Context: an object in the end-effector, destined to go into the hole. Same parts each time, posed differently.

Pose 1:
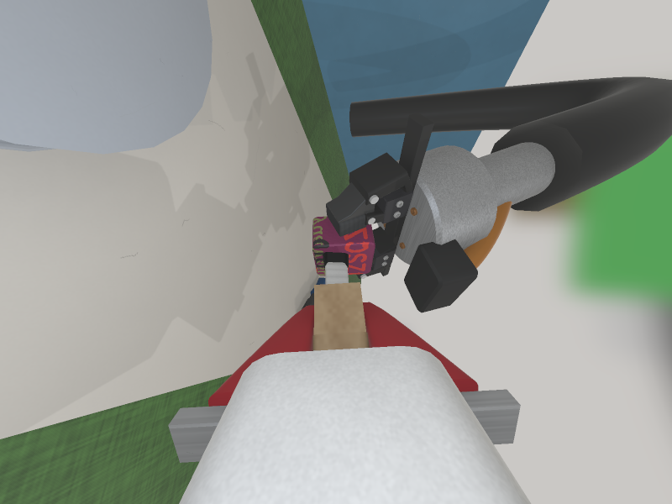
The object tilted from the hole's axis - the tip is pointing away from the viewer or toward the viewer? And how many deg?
0°

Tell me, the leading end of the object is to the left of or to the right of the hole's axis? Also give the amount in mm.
0.0 mm

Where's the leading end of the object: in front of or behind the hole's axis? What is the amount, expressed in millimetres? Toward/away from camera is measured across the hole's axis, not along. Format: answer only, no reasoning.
0.0 mm

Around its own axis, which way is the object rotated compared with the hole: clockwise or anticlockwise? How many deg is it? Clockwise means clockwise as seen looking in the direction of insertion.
0°
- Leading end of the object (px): [336, 269]
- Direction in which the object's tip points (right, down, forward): [-0.05, -0.81, 0.58]

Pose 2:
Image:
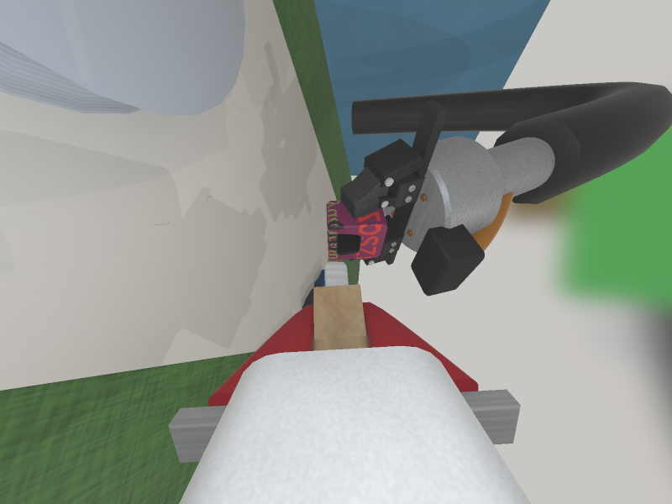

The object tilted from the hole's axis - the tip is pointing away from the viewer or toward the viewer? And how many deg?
Toward, 4°

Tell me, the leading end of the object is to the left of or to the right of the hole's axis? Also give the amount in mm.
Left, 8.8 mm

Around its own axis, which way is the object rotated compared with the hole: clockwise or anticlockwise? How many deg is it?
Anticlockwise, 2°
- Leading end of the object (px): [335, 268]
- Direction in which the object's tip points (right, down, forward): [-0.06, -0.85, 0.53]

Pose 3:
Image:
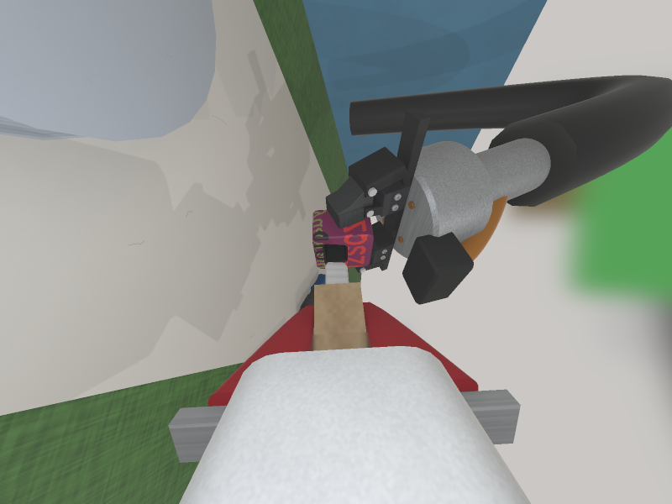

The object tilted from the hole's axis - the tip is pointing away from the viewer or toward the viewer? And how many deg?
0°

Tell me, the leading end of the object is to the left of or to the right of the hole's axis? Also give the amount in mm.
0.0 mm

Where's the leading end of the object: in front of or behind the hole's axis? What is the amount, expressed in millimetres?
0.0 mm

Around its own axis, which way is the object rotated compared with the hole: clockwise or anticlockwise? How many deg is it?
0°
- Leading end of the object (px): [336, 269]
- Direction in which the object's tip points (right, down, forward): [-0.05, -0.81, 0.58]
